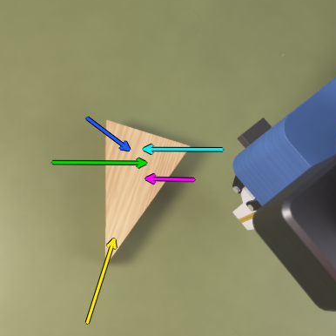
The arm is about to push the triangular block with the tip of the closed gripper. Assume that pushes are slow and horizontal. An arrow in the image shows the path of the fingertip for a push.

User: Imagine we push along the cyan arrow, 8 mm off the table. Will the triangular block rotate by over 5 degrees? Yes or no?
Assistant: Yes
